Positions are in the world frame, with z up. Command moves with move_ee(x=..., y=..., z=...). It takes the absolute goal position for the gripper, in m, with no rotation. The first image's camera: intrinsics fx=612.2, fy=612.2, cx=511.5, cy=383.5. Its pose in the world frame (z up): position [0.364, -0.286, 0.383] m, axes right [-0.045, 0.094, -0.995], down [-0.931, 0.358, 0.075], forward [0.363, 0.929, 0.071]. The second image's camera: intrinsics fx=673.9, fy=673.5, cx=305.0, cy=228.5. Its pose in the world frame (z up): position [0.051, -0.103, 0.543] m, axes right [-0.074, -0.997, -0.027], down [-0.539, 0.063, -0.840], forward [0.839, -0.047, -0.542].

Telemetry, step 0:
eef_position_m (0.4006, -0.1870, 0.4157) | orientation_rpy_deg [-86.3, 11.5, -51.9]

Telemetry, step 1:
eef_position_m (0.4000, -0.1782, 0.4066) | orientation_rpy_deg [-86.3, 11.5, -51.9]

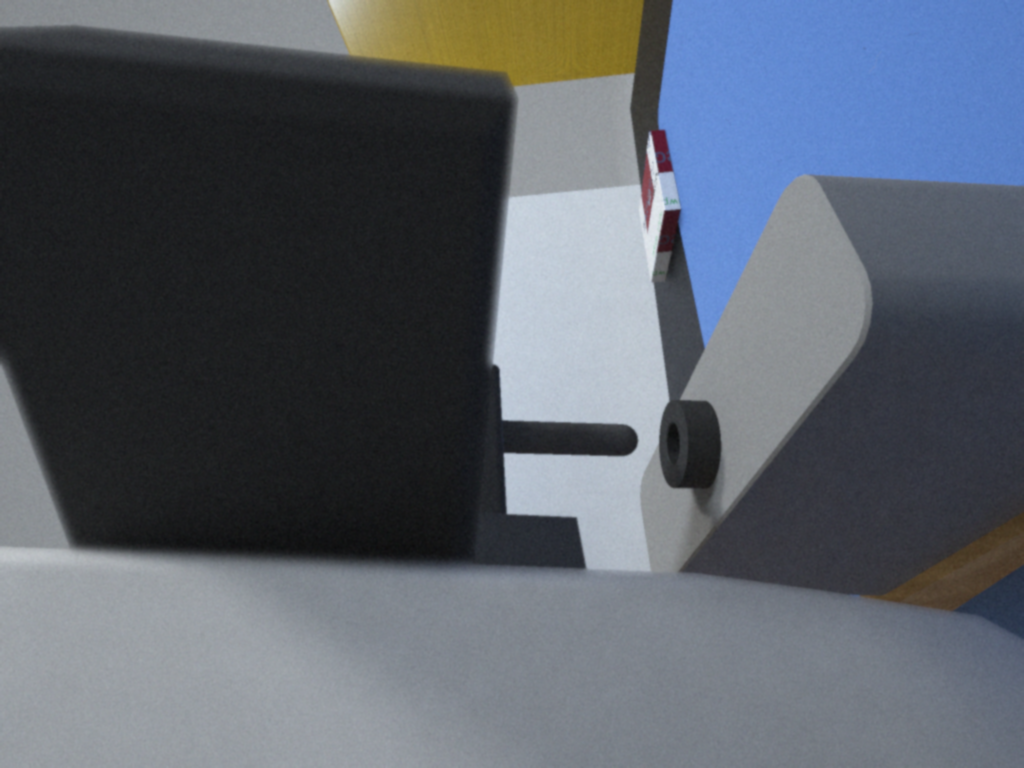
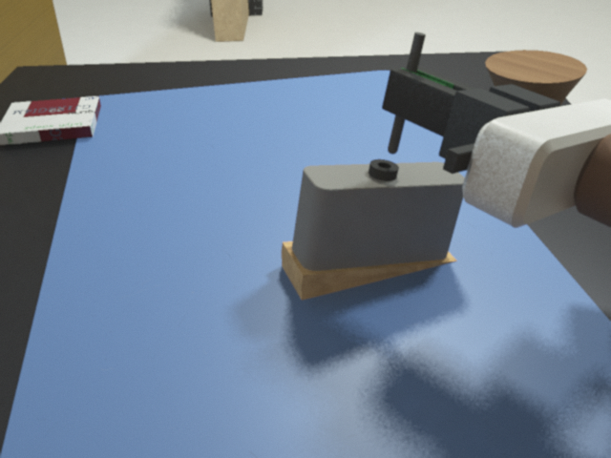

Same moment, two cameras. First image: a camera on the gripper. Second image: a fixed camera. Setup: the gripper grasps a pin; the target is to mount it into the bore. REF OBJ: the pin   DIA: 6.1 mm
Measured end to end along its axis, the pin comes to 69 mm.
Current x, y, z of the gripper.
(0.4000, -0.1782, 0.4066)

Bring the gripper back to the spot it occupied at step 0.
move_ee(x=0.4006, y=-0.1870, z=0.4157)
